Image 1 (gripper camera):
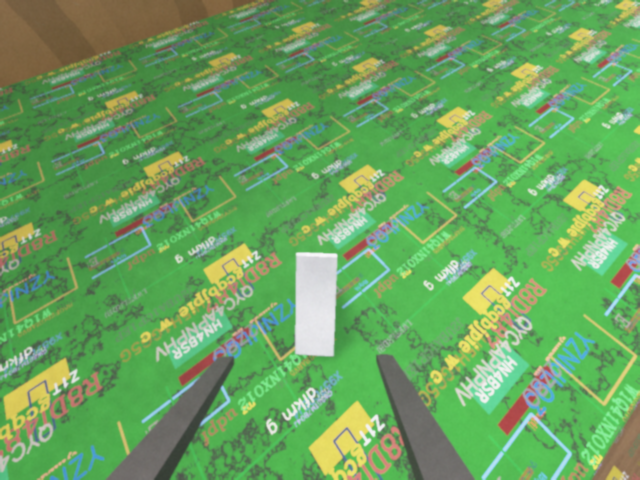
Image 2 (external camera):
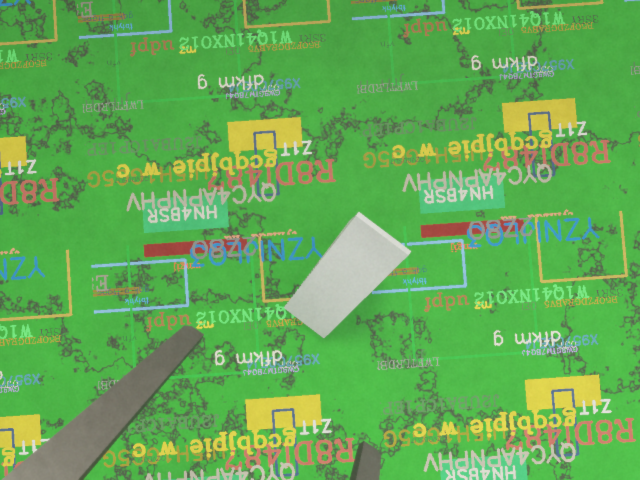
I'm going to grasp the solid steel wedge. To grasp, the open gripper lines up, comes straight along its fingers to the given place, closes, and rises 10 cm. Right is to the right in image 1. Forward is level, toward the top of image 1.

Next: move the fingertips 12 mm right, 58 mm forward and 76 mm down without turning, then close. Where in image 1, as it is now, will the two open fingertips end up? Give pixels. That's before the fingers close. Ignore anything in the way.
[291, 286] and [367, 285]

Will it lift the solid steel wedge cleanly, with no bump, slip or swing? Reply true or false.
true

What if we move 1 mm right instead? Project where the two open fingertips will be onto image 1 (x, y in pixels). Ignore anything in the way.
[236, 359] and [378, 357]

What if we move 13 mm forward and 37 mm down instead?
[258, 339] and [363, 337]

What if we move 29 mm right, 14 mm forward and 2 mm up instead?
[299, 326] and [436, 324]
